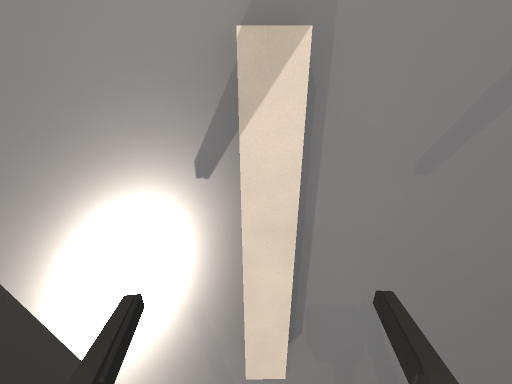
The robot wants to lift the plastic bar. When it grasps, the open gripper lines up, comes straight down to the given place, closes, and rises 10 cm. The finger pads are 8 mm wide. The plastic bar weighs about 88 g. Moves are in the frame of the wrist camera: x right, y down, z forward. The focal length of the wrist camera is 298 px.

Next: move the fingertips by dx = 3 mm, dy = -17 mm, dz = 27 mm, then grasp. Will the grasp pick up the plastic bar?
Yes.
